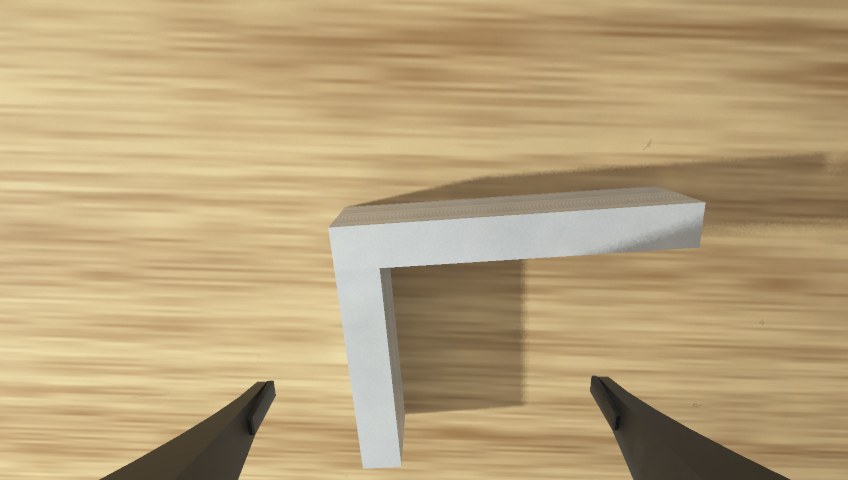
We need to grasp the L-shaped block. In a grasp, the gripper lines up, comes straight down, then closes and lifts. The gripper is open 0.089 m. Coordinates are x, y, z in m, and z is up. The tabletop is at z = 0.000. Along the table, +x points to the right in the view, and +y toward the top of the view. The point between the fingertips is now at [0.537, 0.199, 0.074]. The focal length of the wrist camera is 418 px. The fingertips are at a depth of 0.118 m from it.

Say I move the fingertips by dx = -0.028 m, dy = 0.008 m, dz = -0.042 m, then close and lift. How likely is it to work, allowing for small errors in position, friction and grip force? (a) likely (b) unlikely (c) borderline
c
